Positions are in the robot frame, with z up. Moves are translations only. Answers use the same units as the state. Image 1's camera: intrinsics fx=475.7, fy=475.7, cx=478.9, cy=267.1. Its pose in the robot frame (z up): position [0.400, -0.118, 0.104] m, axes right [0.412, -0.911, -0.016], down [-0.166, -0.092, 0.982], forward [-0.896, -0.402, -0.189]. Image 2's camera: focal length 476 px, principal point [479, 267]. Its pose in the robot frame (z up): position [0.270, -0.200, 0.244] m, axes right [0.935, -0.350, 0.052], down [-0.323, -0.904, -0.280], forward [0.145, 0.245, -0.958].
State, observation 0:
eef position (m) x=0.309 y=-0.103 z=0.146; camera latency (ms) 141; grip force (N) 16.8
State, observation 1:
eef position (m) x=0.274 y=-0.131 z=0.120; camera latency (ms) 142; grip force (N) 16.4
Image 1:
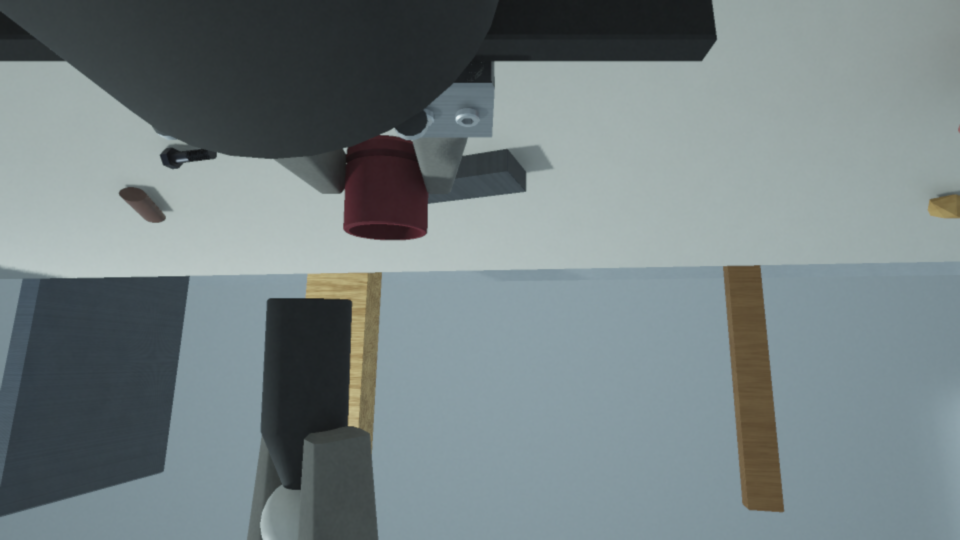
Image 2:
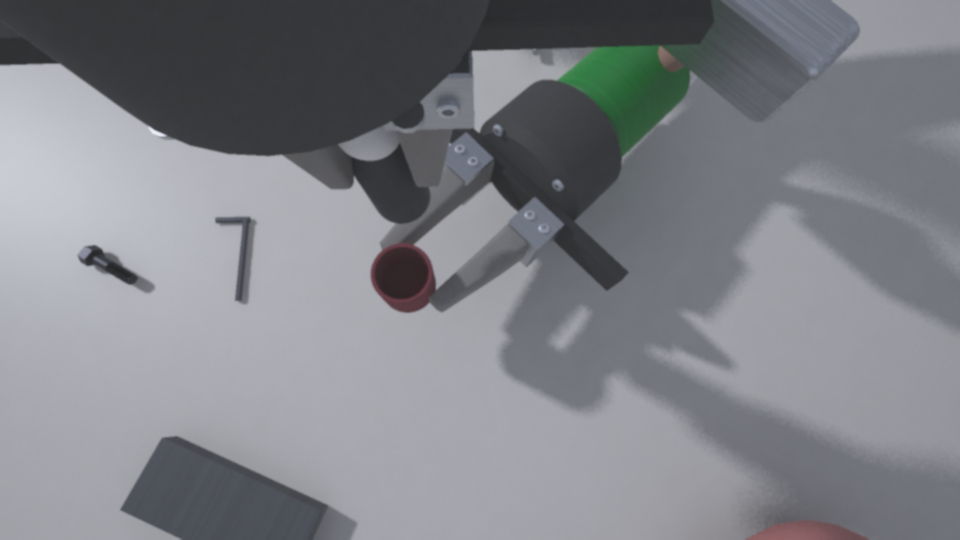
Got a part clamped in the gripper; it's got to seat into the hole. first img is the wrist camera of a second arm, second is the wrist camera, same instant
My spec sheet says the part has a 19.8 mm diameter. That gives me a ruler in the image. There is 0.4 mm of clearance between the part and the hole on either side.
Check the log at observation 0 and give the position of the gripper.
x=0.309 y=-0.103 z=0.146
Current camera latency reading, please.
142 ms
